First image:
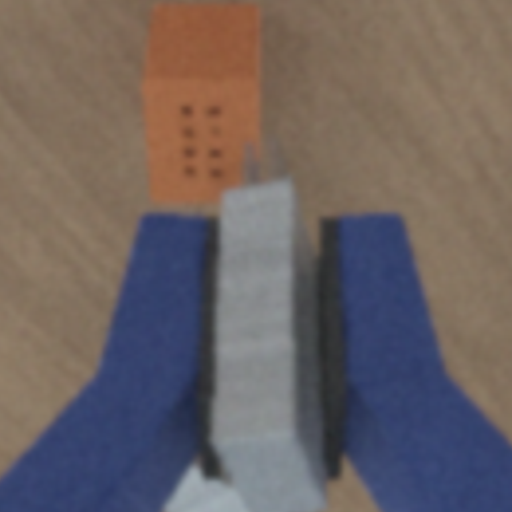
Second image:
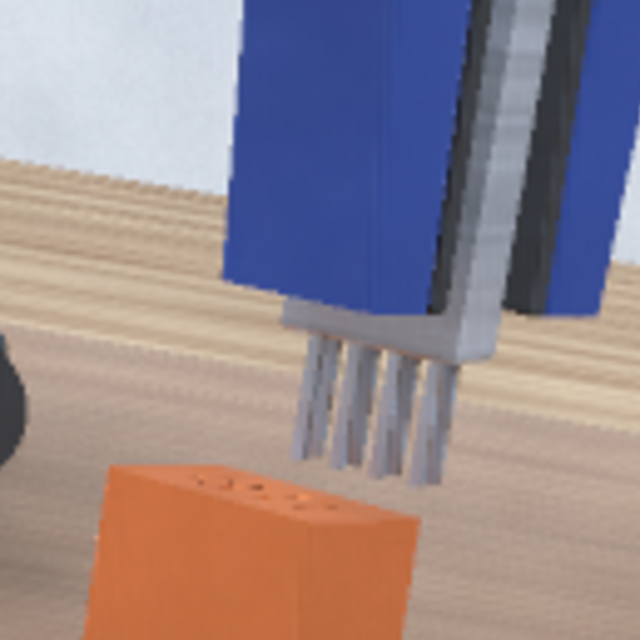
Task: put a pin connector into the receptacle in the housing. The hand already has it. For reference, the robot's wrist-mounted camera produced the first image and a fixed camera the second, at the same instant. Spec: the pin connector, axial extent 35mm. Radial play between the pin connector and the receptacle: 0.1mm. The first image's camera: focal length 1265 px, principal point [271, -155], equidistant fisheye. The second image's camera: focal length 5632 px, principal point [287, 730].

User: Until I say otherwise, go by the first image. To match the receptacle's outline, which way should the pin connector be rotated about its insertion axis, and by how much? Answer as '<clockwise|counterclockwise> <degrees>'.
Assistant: clockwise 14
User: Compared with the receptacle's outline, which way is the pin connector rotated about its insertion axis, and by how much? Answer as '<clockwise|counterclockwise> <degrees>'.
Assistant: counterclockwise 14
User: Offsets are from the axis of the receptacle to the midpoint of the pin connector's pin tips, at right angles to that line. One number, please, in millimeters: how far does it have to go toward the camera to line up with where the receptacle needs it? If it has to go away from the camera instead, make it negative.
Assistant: +1.7 mm
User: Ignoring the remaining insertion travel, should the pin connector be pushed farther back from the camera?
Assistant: No.
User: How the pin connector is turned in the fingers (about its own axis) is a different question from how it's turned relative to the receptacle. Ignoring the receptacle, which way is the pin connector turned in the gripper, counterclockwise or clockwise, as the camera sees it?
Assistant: It's turned counterclockwise in the gripper.
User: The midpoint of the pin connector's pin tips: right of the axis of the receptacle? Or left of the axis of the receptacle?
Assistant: right
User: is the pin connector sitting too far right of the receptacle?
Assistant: yes
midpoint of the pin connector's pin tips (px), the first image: [272, 170]
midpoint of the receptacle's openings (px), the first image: [202, 143]
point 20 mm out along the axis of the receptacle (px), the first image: [191, 297]
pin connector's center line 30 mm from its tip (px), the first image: [271, 425]
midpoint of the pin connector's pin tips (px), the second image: [364, 471]
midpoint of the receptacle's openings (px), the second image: [264, 492]
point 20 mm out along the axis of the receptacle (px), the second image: [318, 147]
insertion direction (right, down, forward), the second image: [-0.15, 0.97, 0.18]
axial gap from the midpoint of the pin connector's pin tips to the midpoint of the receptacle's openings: 1.6 mm
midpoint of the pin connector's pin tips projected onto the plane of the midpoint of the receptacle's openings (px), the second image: [360, 498]
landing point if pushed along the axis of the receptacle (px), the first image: [272, 159]
